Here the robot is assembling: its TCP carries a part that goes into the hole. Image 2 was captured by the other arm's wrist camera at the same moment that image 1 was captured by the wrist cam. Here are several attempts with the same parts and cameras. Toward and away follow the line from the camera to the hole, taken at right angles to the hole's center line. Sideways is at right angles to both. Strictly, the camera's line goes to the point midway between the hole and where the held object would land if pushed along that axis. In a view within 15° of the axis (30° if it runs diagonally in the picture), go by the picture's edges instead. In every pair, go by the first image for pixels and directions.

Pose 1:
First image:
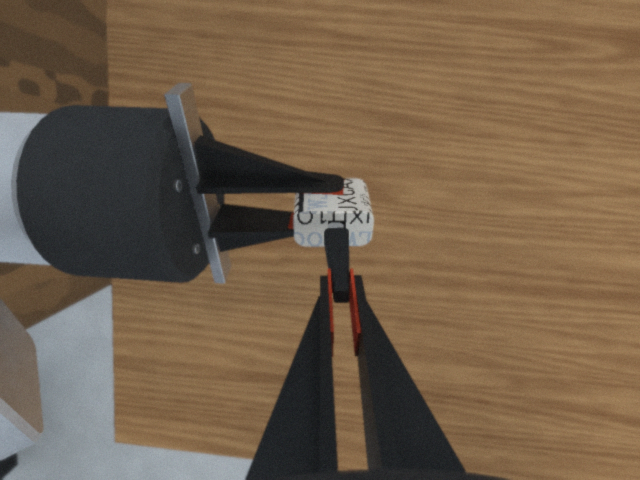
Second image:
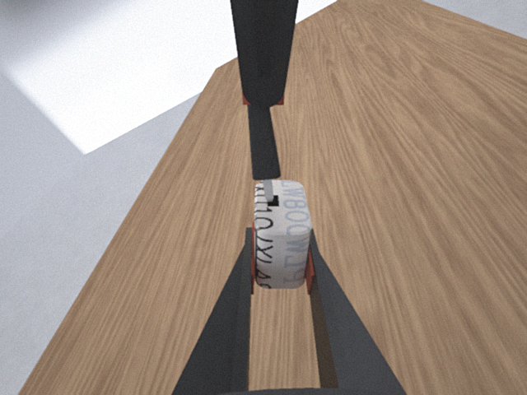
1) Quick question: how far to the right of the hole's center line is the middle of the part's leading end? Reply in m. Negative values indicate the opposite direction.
-0.0007
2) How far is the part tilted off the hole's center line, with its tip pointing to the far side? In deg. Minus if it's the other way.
+7
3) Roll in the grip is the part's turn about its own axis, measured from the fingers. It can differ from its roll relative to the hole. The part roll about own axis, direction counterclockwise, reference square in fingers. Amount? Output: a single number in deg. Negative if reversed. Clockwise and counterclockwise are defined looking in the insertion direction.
0
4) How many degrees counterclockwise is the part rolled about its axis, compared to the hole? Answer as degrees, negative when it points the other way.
0

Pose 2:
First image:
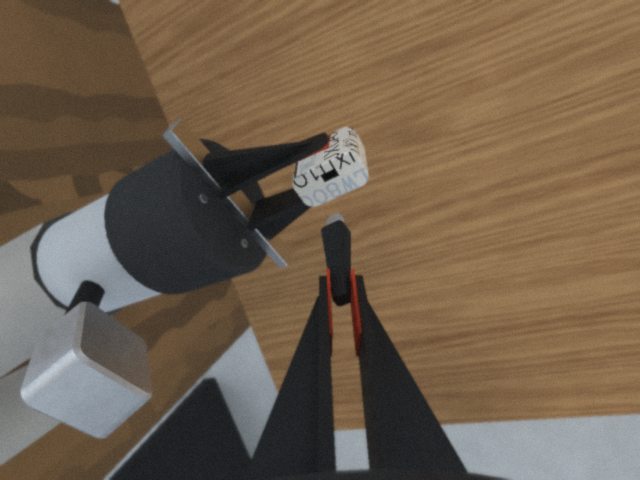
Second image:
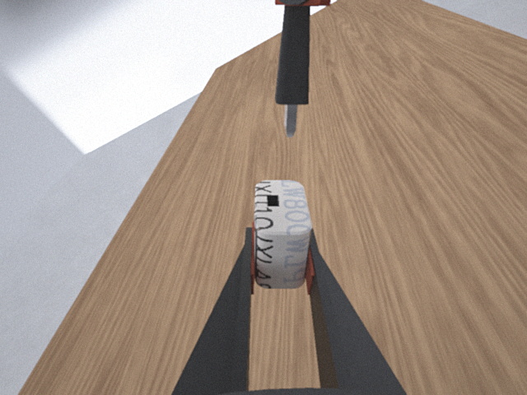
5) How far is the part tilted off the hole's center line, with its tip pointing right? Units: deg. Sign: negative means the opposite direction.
-2
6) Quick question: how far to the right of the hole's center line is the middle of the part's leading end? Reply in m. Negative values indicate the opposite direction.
+0.0019
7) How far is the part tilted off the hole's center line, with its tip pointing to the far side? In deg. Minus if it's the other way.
+1
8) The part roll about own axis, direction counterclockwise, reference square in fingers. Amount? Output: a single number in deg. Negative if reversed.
+31
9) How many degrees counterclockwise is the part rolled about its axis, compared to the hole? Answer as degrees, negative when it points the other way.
+2

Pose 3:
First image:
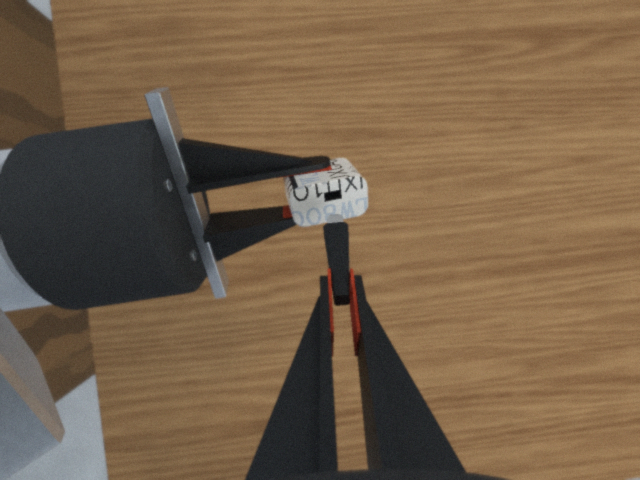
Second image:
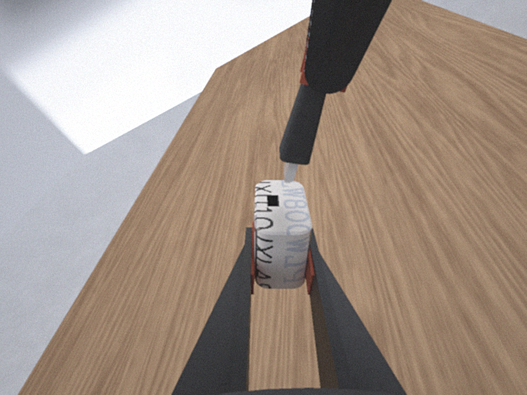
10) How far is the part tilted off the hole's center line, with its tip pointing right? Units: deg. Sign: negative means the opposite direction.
+14
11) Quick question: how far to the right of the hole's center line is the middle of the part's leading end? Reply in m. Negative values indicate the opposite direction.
-0.0034
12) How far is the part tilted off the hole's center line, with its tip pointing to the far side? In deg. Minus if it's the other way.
-4
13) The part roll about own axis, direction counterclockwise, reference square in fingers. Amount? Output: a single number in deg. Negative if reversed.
+5
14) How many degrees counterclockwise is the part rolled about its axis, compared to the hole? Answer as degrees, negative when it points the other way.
0
